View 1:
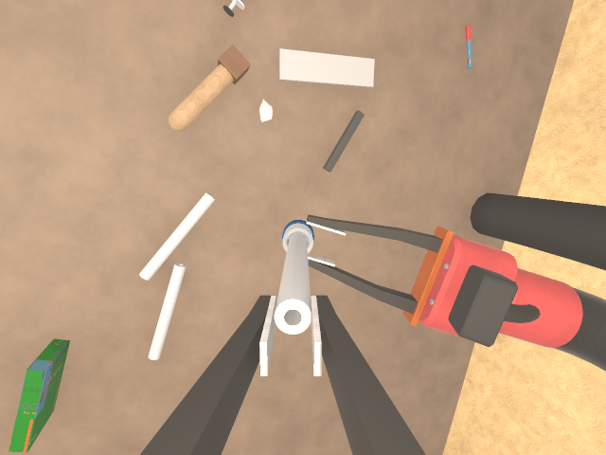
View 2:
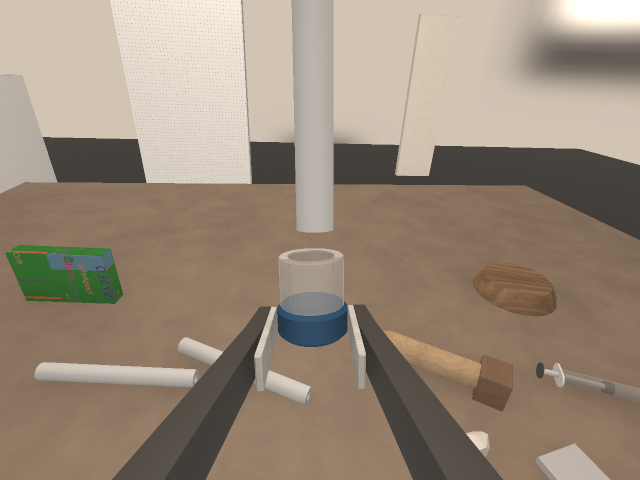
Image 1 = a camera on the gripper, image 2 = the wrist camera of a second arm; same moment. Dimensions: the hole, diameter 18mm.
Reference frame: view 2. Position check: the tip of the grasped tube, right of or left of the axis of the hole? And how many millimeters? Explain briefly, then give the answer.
Tip at (315, 229), hole at (311, 255)
Gap along the axis ≈ 10.2 mm
Pushed straight in, it lands at (315, 254)
Its miss has a component of 4.7 px right
Scale that way ≈ 2.53 px/mm
Offset = 4.7 / 2.53 = 1.9 mm
Final answer: right, 1.9 mm

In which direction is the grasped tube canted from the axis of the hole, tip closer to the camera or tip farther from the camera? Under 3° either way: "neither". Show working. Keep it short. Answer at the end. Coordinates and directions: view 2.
If it were straight, the grasped tube would be seen about 80° from end-on
It's seen about 81° from end-on
Its rear end leans 81 - 80 = 1° farther from the camera, so its tip points closer to the camera
Final answer: neither

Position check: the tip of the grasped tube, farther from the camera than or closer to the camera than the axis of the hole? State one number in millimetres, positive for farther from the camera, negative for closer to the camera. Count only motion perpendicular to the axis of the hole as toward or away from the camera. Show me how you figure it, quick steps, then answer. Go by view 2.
View 2: tip at (315, 229), hole at (311, 255)
View 1: tip at (297, 243), hole at (297, 242)
Let g be the gap along the axis, d the offset away from view 2's camera, and s the offset to the right in view 2
s ≈ 1.8 mm
In view 2 it looks 10.0 mm out along the axis: 0.97 g + 0.24 d = 10.0
In view 1 it looks -0.2 mm across the axis (right is positive): -0.97 d + 0.22 s = -0.2
Solving: g = 10.2 mm, d = 0.6 mm
Final answer: 0.6

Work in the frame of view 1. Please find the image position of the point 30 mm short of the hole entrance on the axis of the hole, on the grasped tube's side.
(297, 251)

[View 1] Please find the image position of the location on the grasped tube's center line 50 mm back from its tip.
(296, 259)

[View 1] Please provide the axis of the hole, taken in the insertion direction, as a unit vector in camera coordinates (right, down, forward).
[0.00, -0.18, 0.98]

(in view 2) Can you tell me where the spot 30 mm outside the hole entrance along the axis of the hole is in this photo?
(309, 177)

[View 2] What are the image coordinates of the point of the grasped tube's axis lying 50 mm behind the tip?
(313, 92)

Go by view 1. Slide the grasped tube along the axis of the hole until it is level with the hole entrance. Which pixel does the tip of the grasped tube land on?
(297, 240)
